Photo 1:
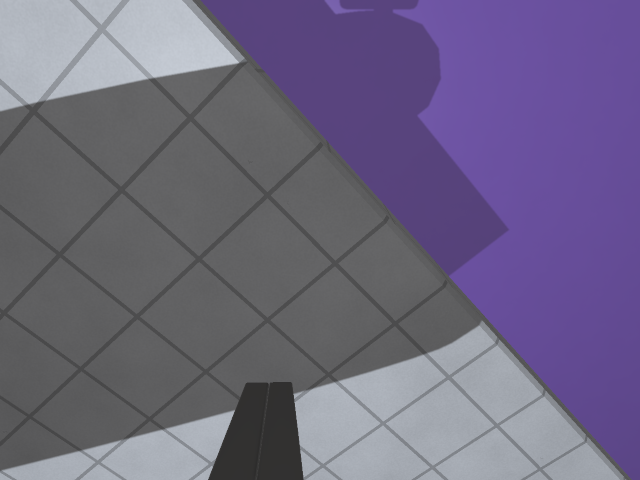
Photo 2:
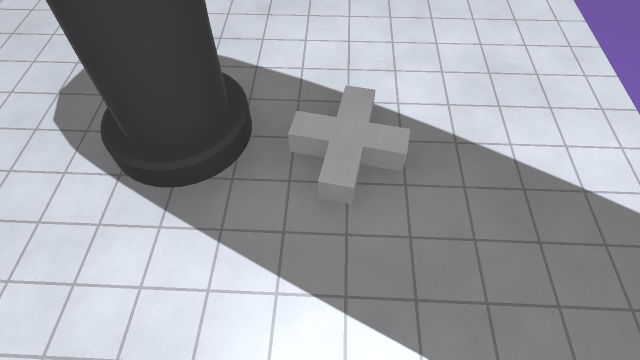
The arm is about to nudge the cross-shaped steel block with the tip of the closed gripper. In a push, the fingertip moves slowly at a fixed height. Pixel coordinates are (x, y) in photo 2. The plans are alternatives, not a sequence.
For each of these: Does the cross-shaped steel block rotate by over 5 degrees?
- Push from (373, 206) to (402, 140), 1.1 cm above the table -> Yes
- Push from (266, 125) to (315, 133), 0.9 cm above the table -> No
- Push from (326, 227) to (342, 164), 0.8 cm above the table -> No
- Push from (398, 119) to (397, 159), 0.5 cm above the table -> Yes
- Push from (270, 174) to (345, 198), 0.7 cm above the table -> Yes
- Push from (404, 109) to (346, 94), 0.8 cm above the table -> Yes
